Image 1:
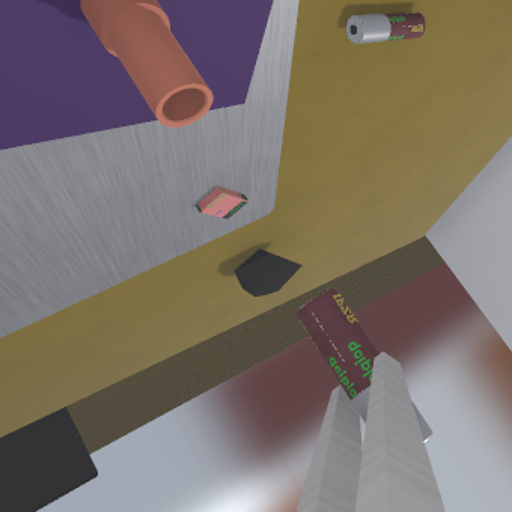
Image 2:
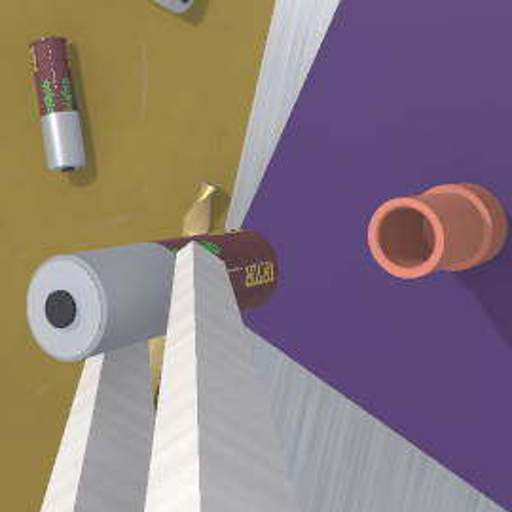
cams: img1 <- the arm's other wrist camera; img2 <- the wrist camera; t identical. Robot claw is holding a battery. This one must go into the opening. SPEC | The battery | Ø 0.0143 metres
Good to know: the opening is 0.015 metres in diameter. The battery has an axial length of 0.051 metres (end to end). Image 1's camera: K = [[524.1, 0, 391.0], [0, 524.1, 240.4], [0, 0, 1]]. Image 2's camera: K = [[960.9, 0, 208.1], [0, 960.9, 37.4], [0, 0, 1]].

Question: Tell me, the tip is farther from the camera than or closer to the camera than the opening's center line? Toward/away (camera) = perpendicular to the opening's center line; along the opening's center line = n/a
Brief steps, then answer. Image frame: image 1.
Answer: Image 1: tip at (316, 301), opening at (185, 106)
Image 2: tip at (244, 268), opening at (405, 237)
Let g be the gap along the axis, d the offset away from image 1's camera, and s the offset to the right in image 1
s ≈ 0.8 mm
In image 1 it looks 64.9 mm out along the axis: 0.8 g + 0.6 d = 64.9
In image 2 it looks -1.0 mm across the axis (down is positive): -0.97 d - 0.22 s = -1.0
Solving: g = 80.5 mm, d = 0.8 mm
Final answer: Farther
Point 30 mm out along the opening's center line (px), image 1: (229, 174)
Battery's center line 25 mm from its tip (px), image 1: (362, 372)
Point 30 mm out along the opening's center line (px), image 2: (358, 248)
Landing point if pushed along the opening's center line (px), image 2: (402, 234)
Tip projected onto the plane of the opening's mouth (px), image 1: (188, 106)
